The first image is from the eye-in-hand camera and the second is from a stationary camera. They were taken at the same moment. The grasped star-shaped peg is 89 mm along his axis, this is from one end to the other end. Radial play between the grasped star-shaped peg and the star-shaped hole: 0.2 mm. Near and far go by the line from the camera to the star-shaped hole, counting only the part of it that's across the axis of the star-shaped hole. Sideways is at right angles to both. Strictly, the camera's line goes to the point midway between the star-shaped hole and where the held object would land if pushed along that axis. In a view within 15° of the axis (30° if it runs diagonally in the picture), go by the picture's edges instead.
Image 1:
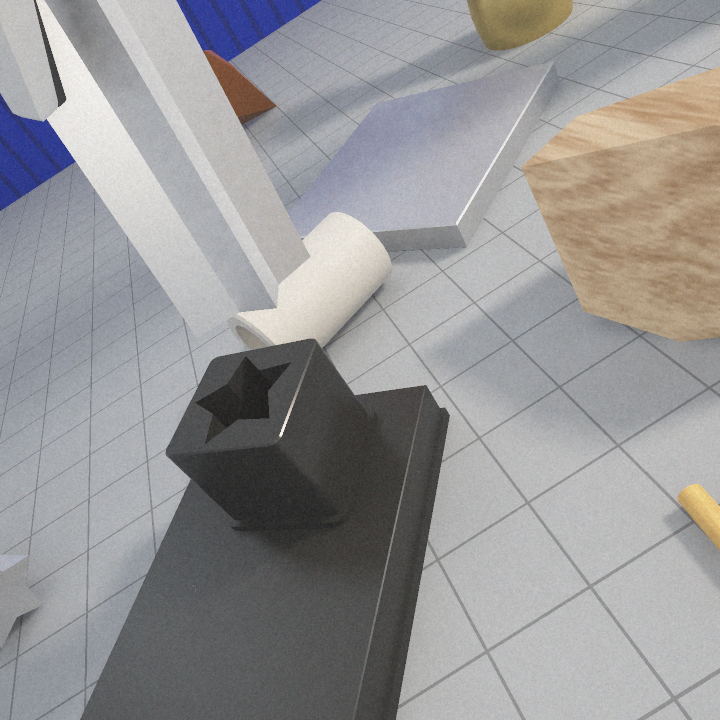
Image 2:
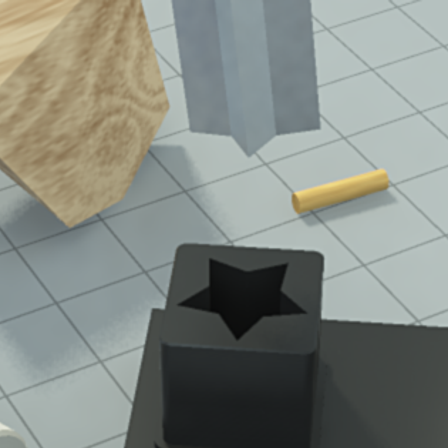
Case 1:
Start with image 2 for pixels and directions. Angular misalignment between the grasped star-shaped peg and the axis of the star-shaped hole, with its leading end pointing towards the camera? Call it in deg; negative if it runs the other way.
2

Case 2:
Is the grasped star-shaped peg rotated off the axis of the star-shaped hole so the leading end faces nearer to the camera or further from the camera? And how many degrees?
nearer, 2°

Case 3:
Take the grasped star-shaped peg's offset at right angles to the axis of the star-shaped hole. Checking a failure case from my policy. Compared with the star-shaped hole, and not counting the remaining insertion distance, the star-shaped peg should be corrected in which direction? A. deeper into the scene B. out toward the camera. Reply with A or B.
B

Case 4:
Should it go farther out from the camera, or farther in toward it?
Farther in toward the camera, 23.1 mm.

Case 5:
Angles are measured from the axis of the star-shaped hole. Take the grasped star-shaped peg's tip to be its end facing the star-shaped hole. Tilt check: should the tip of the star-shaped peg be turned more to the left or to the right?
left

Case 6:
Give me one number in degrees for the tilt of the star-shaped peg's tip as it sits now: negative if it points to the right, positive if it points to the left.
-6°

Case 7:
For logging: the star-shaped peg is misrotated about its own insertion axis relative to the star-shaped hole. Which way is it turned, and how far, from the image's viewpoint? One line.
clockwise 2 degrees

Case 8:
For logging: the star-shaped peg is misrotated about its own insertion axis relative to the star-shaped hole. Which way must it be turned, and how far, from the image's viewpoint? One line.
counterclockwise 2 degrees
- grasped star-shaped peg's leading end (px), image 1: x=246, y=291
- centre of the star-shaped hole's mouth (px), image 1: x=240, y=395
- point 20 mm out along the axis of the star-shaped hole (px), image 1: x=194, y=341
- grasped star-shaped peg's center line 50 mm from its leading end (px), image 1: x=103, y=54
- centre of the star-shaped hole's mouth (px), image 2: x=243, y=295
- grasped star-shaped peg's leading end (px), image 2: x=257, y=118
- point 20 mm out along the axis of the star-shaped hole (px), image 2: x=244, y=222
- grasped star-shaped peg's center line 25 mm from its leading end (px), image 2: x=246, y=14
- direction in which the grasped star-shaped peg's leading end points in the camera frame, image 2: [0.12, 0.69, 0.71]
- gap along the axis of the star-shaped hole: 30.7 mm
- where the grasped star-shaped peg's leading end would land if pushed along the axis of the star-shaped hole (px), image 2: x=255, y=231
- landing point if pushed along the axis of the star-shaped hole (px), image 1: x=316, y=385

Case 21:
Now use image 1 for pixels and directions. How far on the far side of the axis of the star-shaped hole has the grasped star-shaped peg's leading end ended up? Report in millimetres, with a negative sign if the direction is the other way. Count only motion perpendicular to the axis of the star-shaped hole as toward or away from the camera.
-16.9

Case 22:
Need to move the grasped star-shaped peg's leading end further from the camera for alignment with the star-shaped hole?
yes
